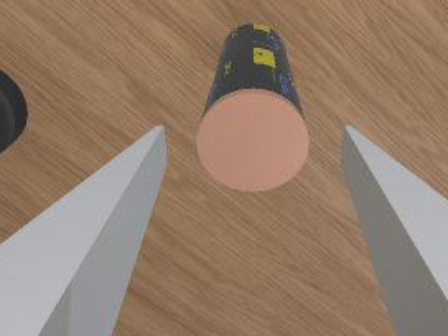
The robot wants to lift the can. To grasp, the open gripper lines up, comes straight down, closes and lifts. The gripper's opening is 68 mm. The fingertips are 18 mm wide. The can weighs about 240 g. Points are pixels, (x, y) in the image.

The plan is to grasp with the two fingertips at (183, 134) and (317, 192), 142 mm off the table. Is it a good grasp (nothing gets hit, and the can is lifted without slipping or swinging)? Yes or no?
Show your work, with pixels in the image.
Way in: clear.
Between the pads: nothing. They close 8 mm short of it.
Answer: No
